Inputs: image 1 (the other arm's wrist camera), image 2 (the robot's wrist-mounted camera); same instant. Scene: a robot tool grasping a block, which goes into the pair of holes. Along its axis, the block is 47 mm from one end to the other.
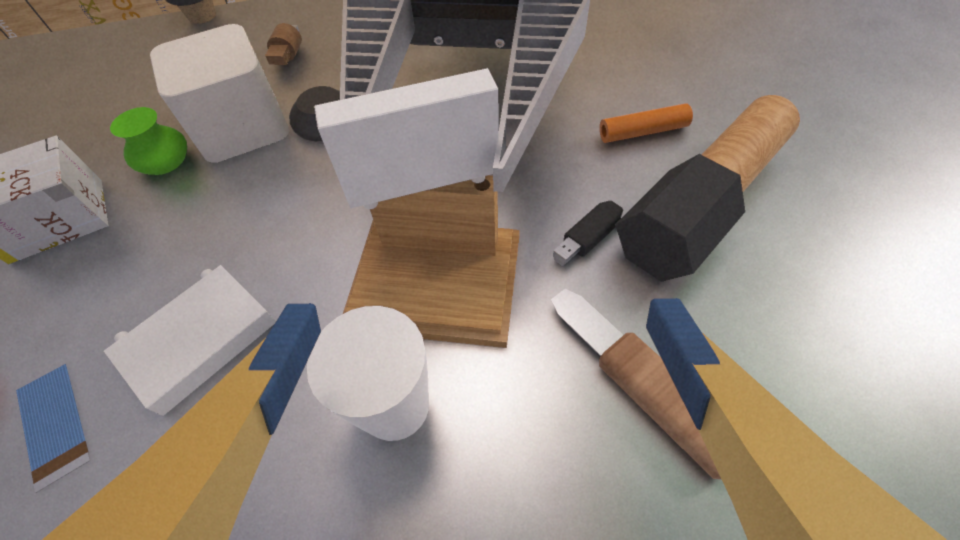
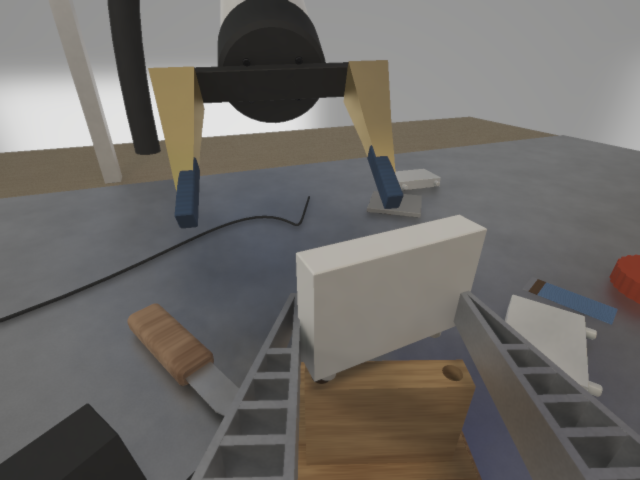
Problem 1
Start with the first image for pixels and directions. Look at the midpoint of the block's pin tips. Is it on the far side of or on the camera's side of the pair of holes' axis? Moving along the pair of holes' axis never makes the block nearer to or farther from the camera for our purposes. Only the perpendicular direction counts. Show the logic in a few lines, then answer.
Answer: The first image: lower end at (425, 191), pair of holes at (429, 180)
The second image: lower end at (383, 352), pair of holes at (387, 374)
Let g be the gap along the axis, d the offset away from the first image's camera, and s the offset to the right in the first image
s ≈ -2.6 mm
In the first image it looks -4.0 mm out along the axis: 0.69 g + 0.72 d + 0.01 s = -4.0
In the second image it looks 7.1 mm out along the axis: 0.66 g - 0.6 d - 0.45 s = 7.1
Solving: g = 2.1 mm, d = -7.6 mm
Answer: Camera's side

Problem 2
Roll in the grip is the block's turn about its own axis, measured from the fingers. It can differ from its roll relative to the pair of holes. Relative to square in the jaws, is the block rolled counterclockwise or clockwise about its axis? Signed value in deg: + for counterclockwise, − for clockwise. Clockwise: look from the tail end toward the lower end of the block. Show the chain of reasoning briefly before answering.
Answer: Across its lower end, its midline runs from (364, 206) to (484, 177)
Square in the fingers, that would run from (365, 186) to (486, 196)
So it's rolled about 24° counterclockwise
Answer: +24

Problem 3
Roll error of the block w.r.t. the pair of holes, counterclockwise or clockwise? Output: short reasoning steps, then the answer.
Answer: Across its lower end, its midline runs from (364, 206) to (484, 177)
Matched to the pair of holes, that would run from (365, 186) to (486, 196)
So it's rolled about 24° counterclockwise
Answer: Counterclockwise
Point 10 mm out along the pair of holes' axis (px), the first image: (426, 164)
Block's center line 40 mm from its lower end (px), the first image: (409, 114)
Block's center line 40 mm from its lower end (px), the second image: (395, 260)
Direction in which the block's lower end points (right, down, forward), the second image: [0.00, 0.88, 0.48]
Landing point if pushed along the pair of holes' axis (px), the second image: (382, 356)
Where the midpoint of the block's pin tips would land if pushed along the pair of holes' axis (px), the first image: (425, 194)
